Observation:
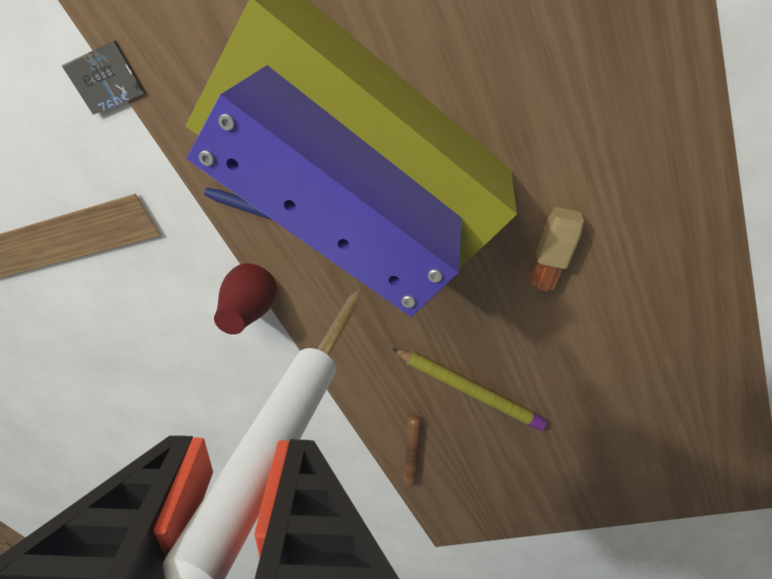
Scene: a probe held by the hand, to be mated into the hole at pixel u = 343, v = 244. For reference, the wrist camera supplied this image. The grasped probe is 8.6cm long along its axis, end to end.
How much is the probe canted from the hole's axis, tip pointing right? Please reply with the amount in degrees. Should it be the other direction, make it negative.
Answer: +8
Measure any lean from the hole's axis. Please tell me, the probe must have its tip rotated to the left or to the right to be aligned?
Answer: To the left.
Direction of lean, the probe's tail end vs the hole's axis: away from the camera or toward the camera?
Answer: away
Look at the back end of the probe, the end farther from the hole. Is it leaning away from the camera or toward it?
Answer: Away
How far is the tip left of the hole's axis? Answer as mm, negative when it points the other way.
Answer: -9.8
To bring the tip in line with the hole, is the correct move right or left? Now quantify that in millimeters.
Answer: 9.8 mm left
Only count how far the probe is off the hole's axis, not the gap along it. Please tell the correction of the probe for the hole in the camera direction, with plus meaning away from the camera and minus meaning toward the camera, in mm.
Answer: +5.5 mm
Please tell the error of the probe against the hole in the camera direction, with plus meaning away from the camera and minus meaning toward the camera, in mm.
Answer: -5.5 mm
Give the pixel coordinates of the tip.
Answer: (360, 289)
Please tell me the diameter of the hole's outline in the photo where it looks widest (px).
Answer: 12
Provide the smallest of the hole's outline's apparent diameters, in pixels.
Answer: 10
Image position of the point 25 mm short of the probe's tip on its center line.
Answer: (327, 345)
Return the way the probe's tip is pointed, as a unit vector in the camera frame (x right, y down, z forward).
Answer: [0.29, -0.55, 0.78]
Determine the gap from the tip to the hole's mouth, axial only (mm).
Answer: 28.1
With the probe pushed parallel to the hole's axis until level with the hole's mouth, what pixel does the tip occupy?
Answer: (376, 241)
